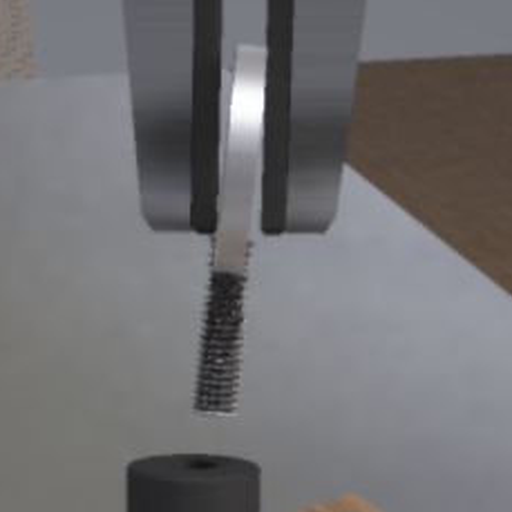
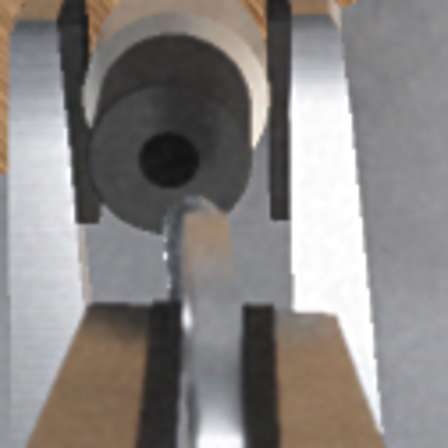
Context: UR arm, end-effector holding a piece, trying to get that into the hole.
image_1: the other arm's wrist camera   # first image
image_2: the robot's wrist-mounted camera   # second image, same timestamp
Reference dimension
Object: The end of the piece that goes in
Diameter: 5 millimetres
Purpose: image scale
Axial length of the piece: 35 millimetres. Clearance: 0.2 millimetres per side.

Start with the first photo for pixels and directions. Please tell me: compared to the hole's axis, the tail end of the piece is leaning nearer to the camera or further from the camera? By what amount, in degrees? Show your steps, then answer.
If it were straight, the piece would be seen about 82° from end-on
It's seen about 83° from end-on
Its tail end leans 83 - 82 = 1° further from the camera, so its tip points nearer to the camera
=> 1 deg further

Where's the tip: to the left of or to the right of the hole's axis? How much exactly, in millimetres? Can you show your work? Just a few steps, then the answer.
Tip at (214,413), hole at (193,465)
Gap along the axis ≈ 6.1 mm
Pushed straight in, it lands at (213,470)
Its miss has a component of 20.0 px to the right
Scale that way ≈ 9.34 px/mm
Offset = 20.0 / 9.34 = 2.1 mm
=> 2.1 mm right

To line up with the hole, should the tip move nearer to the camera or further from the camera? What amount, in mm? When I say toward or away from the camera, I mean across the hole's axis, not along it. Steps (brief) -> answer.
The first photo: tip at (214,413), hole at (193,465)
The second photo: tip at (191,221), hole at (168,160)
Let g be the gap along the axis, d the offset away from the first photo's camera, and s the offset to the right in the first photo
s ≈ 2.1 mm
In the first photo it looks 5.4 mm out along the axis: 0.98 g + 0.18 d = 5.4
In the second photo it looks 4.9 mm out along the axis: 0.38 g - 0.92 d - 0.13 s = 4.9
Solving: g = 6.1 mm, d = -3.1 mm
=> 3.1 mm further

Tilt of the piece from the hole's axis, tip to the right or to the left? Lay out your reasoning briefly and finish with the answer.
Tip at (214,413)
30 mm back along its center line: (244,107)
If it were straight, that would be at (219,105)
The difference has a component of 25.6 px to the right
At about 10.29 px/mm, that's 25.6 / 10.29 = 2.5 mm
Its tail end leans asin(2.5 / 30) = 5° that way, so its tip points to the left
=> Left
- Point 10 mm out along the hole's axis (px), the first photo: (194,372)
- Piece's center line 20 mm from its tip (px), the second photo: (205,330)
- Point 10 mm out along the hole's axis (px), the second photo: (163,206)
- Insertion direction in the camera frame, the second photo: [0.00, -0.43, 0.90]
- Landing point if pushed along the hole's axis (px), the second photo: (194,193)

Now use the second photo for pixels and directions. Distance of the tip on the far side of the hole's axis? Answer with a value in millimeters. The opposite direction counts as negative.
2.9
